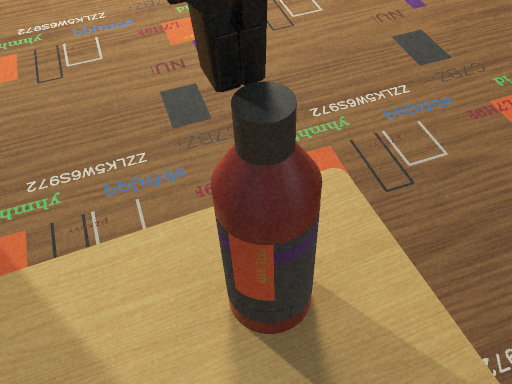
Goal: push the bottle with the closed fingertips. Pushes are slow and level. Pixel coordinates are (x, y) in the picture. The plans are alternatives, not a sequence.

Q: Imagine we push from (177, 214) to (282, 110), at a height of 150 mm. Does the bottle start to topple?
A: Yes

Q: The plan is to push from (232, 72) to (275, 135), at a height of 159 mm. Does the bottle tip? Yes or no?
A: Yes
